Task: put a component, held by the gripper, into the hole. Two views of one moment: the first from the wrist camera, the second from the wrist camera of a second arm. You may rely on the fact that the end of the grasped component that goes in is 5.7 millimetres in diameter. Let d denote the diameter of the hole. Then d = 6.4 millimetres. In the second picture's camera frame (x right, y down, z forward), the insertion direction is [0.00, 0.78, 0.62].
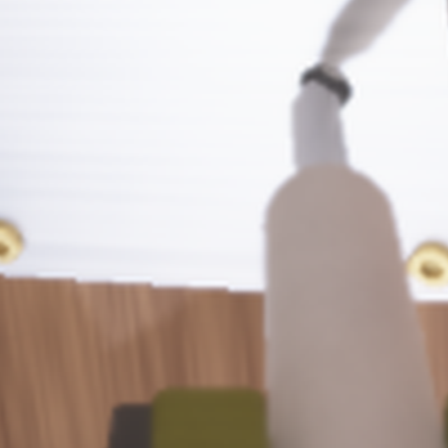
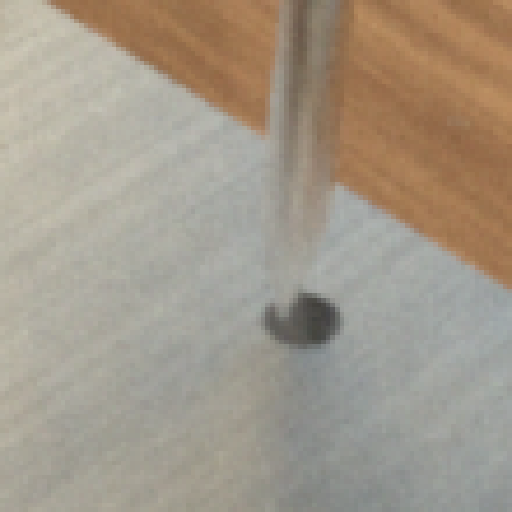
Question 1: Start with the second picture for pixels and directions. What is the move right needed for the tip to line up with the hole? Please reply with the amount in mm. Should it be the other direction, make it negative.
1
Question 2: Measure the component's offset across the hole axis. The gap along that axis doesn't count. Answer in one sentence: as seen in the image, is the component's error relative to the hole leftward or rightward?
Its error is leftward.
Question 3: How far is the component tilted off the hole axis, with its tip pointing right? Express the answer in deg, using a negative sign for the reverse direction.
-3
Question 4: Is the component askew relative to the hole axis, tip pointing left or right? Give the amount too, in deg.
3° left
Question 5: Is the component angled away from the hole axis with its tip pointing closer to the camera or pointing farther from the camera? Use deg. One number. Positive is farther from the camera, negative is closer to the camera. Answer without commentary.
-22
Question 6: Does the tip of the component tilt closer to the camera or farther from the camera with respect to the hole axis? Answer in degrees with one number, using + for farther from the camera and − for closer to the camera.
-22
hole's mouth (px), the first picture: (325, 87)
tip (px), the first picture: (311, 83)
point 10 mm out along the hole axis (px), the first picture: (302, 141)
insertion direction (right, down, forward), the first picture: [0.31, -0.44, 0.84]
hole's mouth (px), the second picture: (302, 319)
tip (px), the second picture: (283, 319)
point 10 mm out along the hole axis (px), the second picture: (307, 226)
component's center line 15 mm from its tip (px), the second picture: (302, 141)
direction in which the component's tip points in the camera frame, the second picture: [-0.08, 0.95, 0.30]
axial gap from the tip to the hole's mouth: 0 mm
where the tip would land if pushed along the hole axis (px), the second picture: (283, 322)
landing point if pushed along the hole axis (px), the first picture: (312, 81)
